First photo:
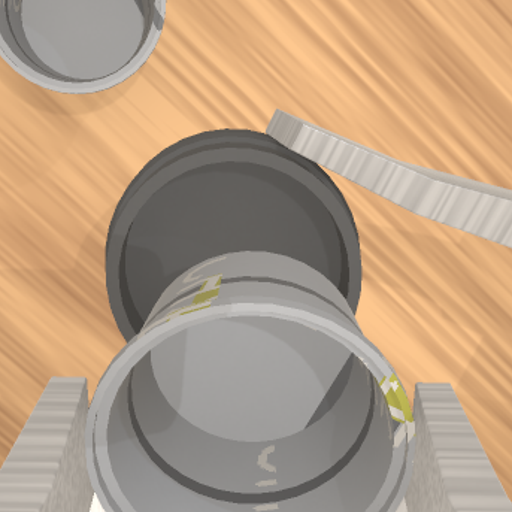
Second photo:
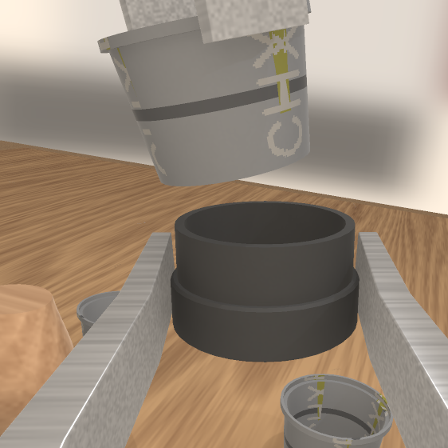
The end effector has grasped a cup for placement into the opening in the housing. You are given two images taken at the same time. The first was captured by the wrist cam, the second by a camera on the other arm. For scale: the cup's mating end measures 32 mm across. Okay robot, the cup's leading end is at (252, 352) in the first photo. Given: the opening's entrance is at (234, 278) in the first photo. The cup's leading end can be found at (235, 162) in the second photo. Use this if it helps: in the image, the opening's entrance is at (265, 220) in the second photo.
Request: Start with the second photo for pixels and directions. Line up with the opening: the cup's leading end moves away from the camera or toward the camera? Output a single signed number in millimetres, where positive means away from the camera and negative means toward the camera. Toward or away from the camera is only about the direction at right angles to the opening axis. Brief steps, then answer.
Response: Leading end at (235, 162), opening at (265, 220)
Gap along the axis ≈ 14.0 mm
Pushed straight in, it lands at (236, 227)
Its miss has a component of 6.6 px toward the camera
Scale that way ≈ 1.17 px/mm
Offset = 6.6 / 1.17 = 5.6 mm
Answer: 5.6
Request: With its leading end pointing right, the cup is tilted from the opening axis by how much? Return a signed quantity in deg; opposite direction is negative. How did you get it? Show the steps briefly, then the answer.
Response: Leading end at (235, 162)
20 mm back along its center line: (214, 64)
If it were straight, that would be at (233, 62)
The difference has a component of 19.3 px left
At about 5.05 px/mm, that's 19.3 / 5.05 = 3.8 mm
Its back end leans asin(3.8 / 20) = 11° that way, so its leading end points right
Answer: 11
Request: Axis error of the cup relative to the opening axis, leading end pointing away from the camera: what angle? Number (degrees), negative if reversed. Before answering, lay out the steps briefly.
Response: If it were straight, the cup would be seen about 81° from end-on
It's seen about 79° from end-on
Its back end leans 81 - 79 = 2° toward the camera, so its leading end points away from the camera
Answer: 2
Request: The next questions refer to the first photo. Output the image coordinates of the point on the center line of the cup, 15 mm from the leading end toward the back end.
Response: (251, 402)
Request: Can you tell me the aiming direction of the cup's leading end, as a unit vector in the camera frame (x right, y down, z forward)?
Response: [-0.02, -0.47, 0.88]
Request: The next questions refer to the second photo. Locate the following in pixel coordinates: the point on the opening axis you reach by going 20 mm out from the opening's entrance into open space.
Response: (265, 131)
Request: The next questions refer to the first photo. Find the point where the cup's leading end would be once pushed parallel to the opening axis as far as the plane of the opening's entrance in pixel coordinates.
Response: (249, 328)
